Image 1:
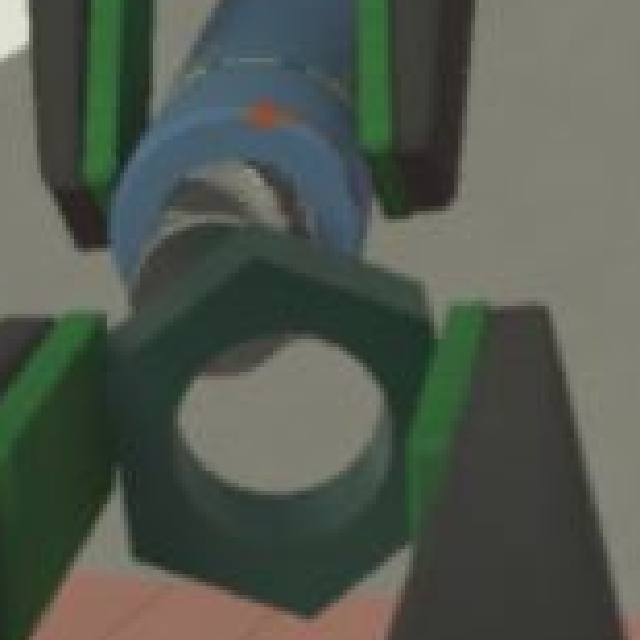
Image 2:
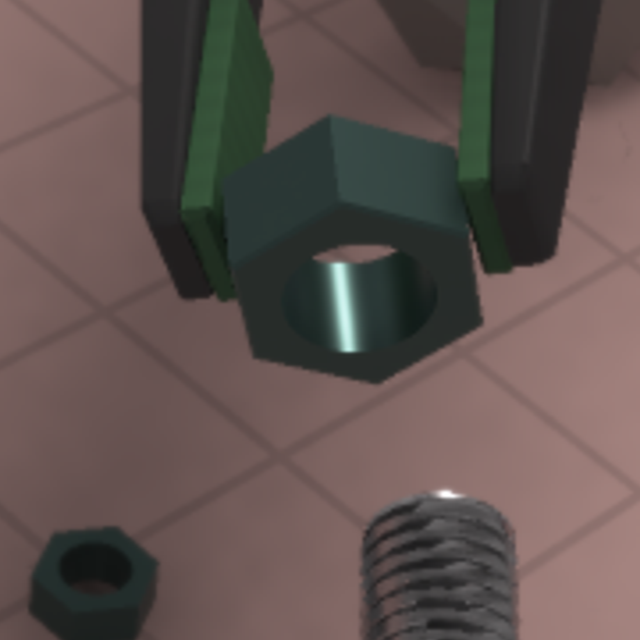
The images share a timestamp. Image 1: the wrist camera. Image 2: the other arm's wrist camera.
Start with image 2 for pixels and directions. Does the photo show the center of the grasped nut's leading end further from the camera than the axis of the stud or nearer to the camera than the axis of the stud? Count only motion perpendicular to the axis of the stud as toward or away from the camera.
further
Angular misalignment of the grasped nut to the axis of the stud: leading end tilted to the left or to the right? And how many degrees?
5 degrees right
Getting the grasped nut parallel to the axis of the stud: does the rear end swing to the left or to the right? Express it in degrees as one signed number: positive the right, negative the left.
5
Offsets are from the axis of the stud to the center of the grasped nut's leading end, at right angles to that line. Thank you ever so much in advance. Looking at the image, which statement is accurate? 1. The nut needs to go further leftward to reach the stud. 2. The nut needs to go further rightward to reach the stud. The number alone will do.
2
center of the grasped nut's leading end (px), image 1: [279, 393]
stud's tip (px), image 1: [214, 298]
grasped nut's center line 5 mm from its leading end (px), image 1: [281, 420]
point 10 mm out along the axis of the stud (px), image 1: [198, 344]
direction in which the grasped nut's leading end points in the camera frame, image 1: [-0.16, -0.15, 0.98]
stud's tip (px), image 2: [438, 536]
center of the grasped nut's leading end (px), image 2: [359, 299]
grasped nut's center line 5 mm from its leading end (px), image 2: [353, 246]
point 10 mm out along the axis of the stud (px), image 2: [436, 416]
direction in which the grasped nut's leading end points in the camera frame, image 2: [0.19, 0.79, -0.58]
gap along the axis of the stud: 21 mm
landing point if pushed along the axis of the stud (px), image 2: [358, 545]
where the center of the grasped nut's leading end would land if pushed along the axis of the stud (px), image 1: [304, 291]
